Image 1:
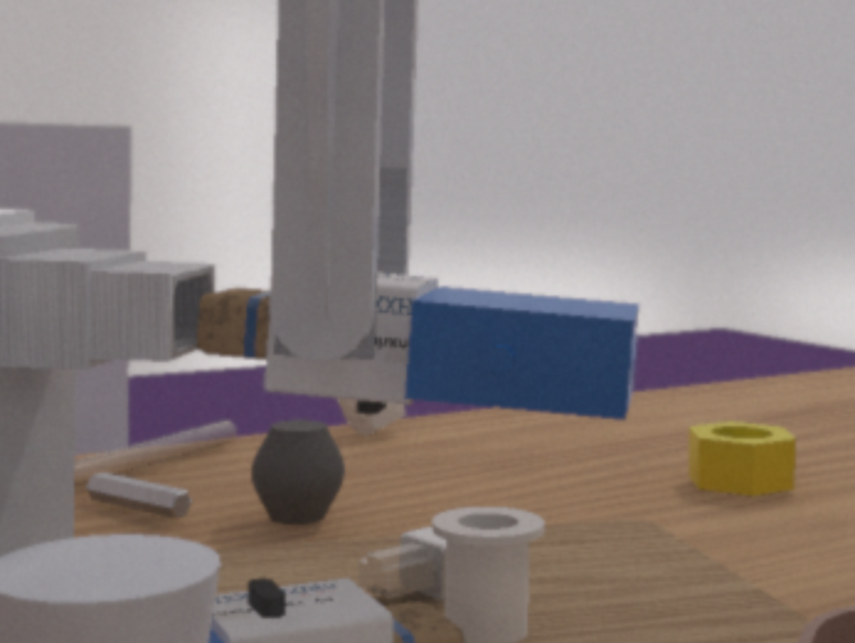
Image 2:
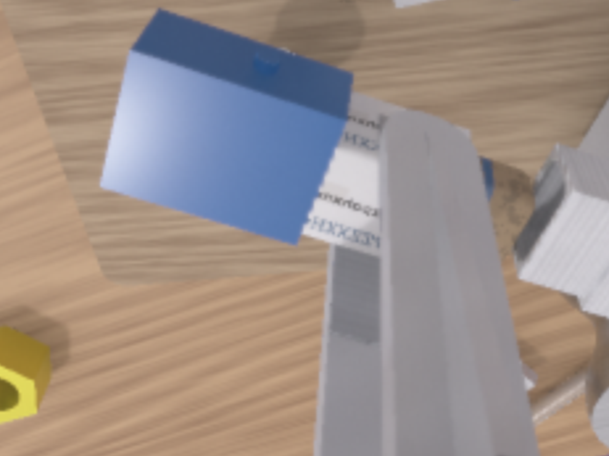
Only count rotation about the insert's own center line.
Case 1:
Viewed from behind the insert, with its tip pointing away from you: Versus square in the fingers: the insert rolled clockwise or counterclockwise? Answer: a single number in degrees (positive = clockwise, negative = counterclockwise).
0
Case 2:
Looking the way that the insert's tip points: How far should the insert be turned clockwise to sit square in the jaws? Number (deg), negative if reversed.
0
